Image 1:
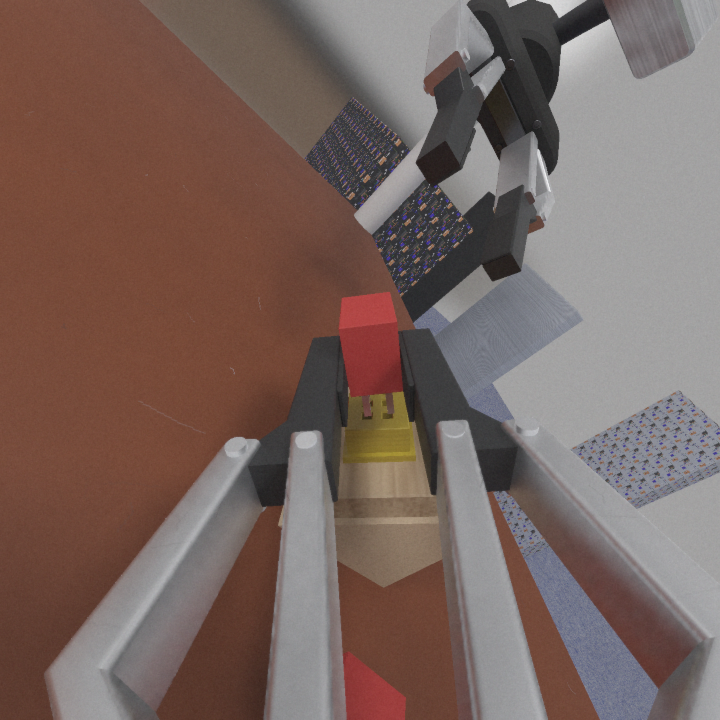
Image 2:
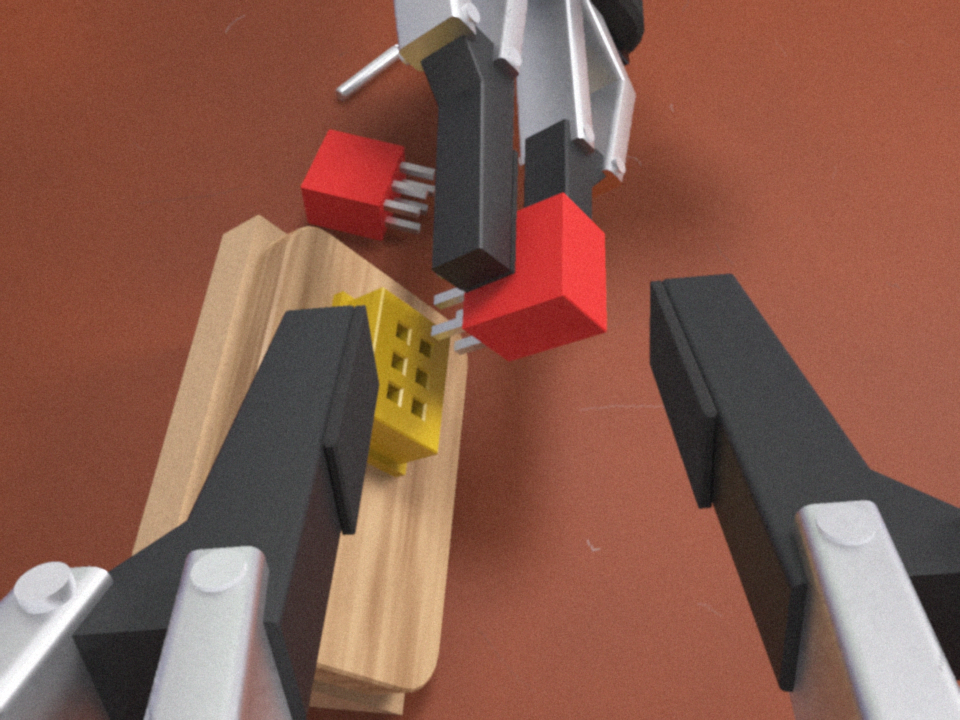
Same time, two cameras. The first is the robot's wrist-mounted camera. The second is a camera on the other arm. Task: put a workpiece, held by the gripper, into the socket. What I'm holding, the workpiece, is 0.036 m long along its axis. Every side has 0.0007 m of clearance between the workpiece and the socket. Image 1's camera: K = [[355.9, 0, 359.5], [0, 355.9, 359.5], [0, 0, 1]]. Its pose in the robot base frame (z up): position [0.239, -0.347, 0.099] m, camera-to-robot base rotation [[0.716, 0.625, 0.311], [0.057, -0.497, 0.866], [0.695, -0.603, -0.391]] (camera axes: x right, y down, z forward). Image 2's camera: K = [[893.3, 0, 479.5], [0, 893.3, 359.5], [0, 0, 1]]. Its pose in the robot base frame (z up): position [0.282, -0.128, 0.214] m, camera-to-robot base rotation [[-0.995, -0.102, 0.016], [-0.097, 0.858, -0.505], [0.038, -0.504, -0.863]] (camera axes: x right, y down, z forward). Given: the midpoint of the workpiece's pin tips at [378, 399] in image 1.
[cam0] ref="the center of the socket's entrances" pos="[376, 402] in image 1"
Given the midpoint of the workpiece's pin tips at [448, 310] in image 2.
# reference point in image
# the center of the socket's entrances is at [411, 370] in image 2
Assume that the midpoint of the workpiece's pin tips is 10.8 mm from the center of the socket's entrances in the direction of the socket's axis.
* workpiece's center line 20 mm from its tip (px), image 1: [372, 351]
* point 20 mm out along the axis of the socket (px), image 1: [373, 361]
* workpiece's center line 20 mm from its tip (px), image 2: [521, 284]
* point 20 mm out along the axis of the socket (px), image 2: [479, 346]
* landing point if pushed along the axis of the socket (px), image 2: [413, 323]
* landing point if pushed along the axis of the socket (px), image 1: [379, 421]

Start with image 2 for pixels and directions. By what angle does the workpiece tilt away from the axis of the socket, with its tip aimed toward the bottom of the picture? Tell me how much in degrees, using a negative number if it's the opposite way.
-2

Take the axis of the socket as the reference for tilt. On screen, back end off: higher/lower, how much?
Lower, 2°

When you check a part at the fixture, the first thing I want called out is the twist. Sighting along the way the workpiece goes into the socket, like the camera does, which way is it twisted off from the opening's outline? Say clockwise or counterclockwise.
counterclockwise

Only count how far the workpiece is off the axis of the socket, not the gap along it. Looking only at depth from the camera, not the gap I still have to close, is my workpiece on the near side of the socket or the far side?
It's on the far side.

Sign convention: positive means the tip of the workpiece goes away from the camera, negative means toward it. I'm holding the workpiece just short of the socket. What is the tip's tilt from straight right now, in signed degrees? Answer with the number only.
-2

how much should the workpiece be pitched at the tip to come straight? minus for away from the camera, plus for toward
-2°
